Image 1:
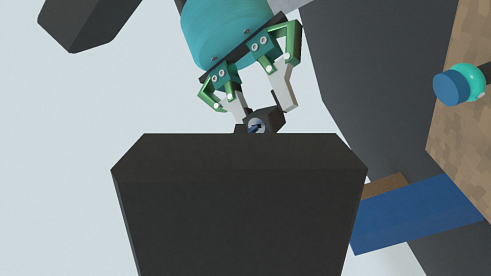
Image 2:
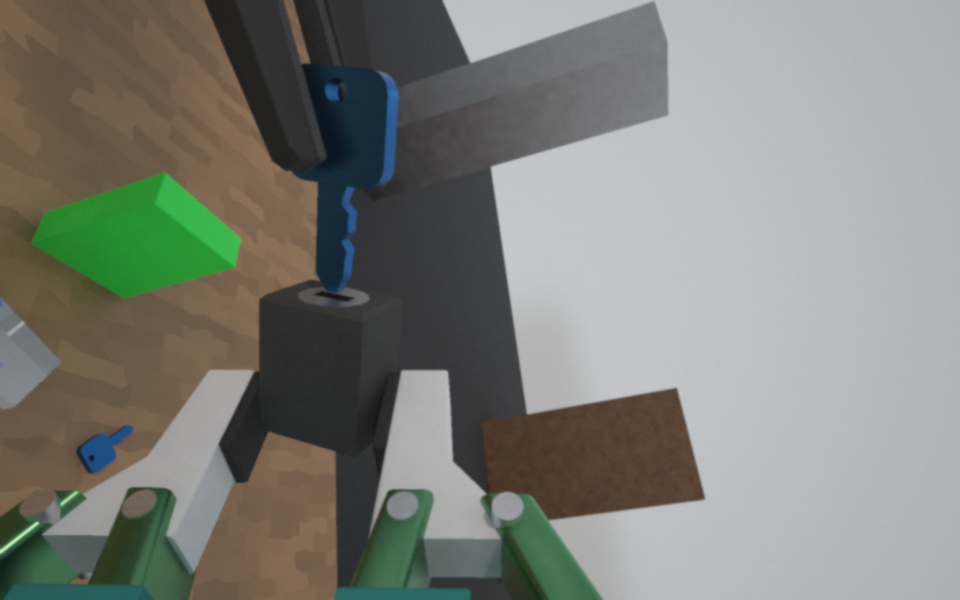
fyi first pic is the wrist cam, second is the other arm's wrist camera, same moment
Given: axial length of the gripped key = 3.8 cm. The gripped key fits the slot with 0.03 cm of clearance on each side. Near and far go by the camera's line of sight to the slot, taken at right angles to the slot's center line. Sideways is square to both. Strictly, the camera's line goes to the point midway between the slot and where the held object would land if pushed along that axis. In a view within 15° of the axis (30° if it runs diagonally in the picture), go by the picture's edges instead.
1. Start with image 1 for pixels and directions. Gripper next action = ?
It's lined up and straight, so push it straight in.

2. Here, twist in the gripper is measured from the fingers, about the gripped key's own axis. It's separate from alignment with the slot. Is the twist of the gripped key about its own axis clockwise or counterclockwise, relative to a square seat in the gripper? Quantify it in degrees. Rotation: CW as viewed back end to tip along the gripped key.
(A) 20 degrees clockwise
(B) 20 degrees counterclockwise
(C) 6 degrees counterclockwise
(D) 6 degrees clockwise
B
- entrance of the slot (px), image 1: (256, 126)
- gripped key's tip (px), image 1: (255, 127)
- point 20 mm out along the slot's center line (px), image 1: (243, 137)
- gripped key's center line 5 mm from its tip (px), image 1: (252, 129)
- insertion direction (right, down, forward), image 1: [0.45, -0.37, 0.82]
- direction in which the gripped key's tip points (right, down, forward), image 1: [0.45, -0.37, 0.82]
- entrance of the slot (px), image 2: (334, 296)
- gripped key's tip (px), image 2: (334, 290)
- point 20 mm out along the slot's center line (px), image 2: (338, 186)
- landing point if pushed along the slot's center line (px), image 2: (334, 296)
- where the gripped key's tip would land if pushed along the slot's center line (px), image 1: (256, 126)
